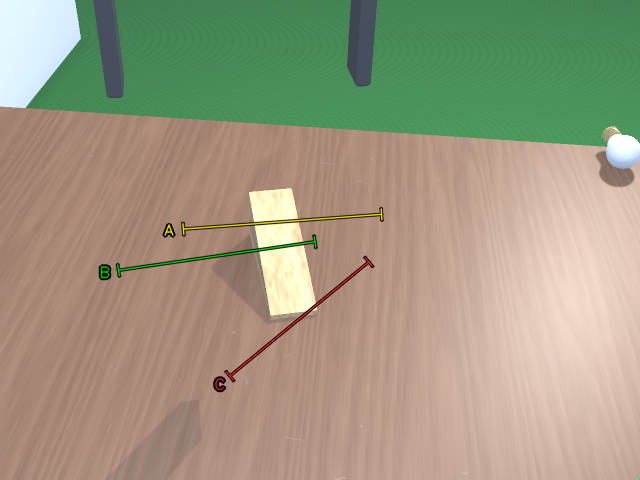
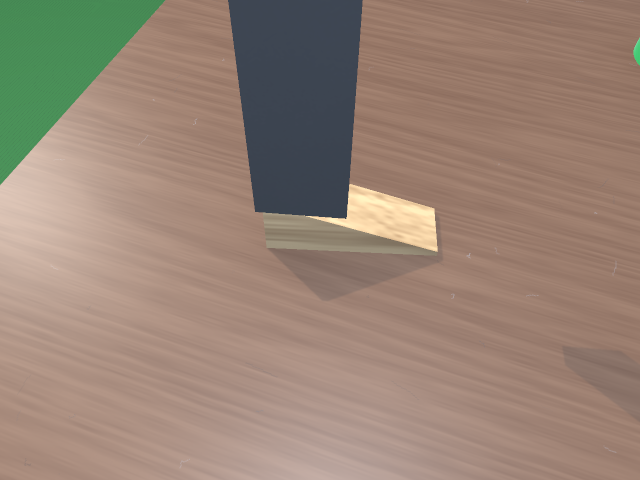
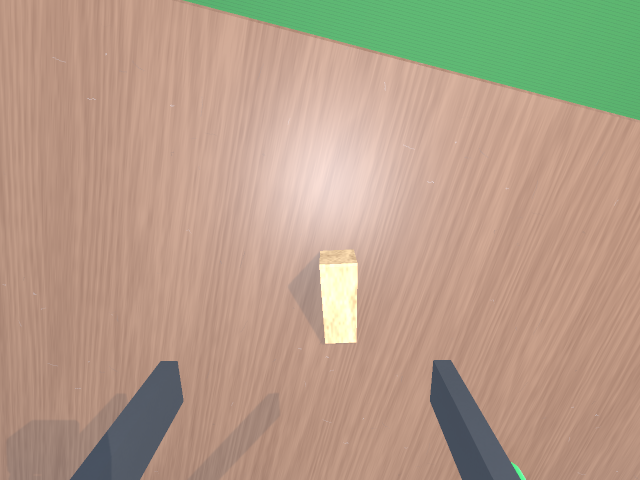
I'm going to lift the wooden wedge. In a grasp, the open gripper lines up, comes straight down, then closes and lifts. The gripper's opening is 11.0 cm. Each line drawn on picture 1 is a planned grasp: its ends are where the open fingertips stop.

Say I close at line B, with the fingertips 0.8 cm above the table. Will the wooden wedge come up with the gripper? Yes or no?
Yes
